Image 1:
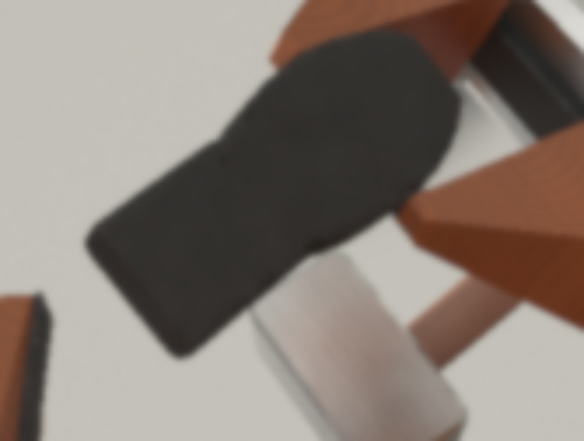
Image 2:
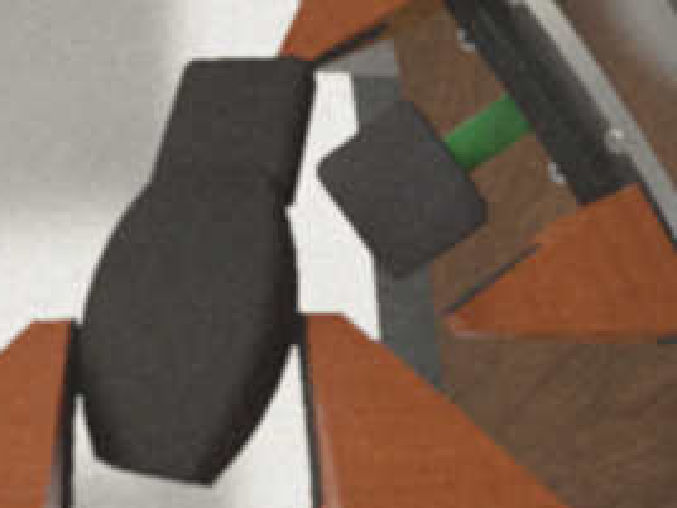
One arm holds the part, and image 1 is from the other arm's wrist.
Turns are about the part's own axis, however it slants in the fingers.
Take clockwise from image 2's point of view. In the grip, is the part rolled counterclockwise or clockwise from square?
counterclockwise
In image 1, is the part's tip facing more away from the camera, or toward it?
toward
